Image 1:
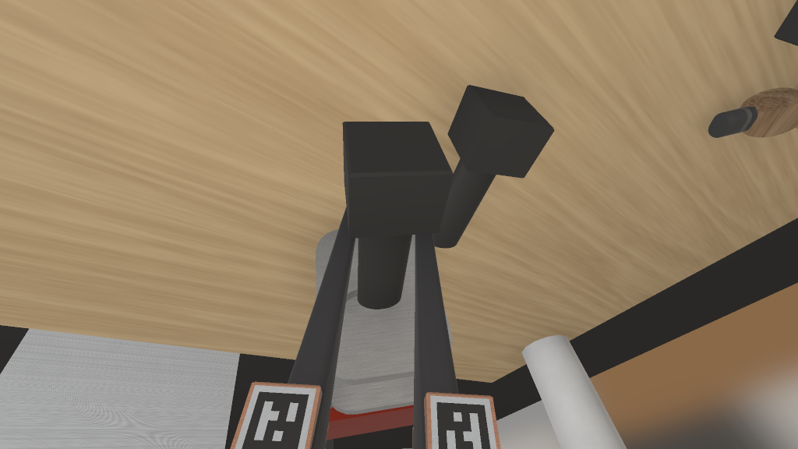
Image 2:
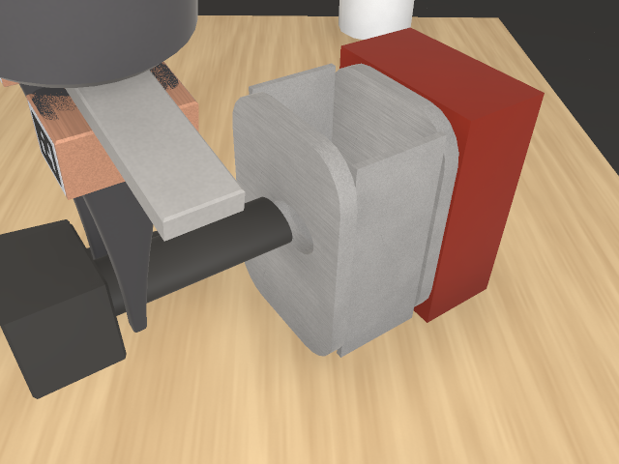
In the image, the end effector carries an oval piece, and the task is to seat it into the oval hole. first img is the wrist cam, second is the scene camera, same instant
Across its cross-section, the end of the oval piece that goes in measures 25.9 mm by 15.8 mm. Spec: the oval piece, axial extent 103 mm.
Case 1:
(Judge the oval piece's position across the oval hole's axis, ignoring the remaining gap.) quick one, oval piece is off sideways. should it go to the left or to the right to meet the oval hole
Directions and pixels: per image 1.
to the left
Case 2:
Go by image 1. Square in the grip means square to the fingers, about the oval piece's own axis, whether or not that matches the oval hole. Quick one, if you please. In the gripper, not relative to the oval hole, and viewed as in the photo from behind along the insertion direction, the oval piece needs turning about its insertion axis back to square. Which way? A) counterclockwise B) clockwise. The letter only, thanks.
B
